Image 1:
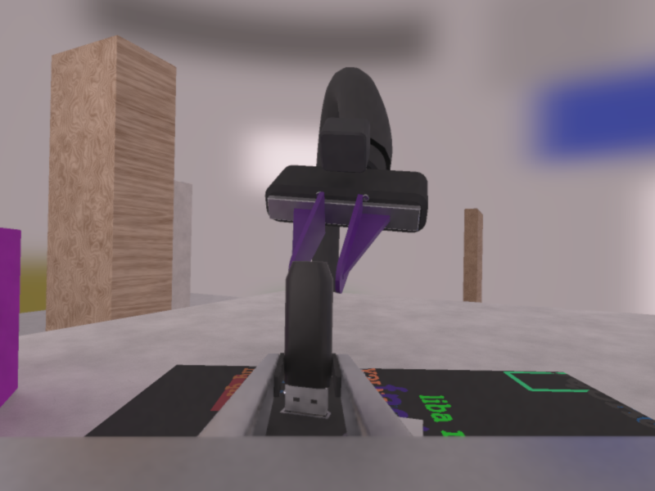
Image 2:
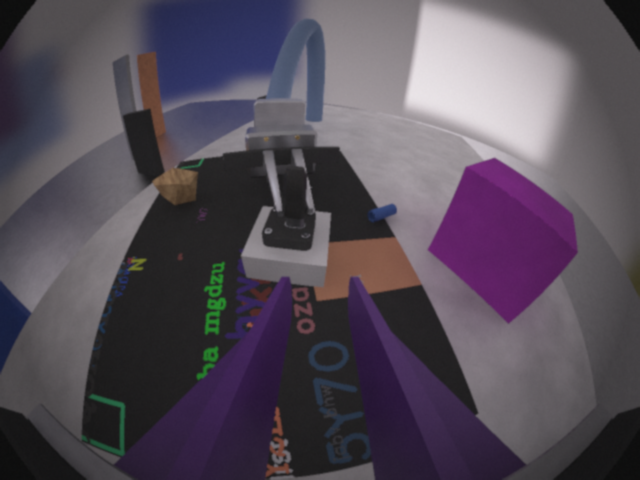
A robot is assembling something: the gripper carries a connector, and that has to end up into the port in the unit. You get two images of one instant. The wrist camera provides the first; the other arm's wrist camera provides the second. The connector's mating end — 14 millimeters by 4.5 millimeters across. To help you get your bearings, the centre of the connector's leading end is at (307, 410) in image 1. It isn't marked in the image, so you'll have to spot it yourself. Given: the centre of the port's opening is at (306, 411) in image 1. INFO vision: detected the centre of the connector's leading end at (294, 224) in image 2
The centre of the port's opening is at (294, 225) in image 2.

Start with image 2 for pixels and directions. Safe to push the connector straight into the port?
Yes. It's lined up and straight, so slide it straight in.
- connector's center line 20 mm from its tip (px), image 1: (308, 351)
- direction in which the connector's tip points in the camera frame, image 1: [-0.02, 1.00, -0.01]
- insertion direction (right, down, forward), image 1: [-0.02, 1.00, -0.01]
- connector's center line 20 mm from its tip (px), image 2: (294, 204)
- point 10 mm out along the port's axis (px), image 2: (295, 215)
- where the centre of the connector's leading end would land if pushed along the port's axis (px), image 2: (294, 225)
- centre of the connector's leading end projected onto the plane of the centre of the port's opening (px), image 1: (307, 411)
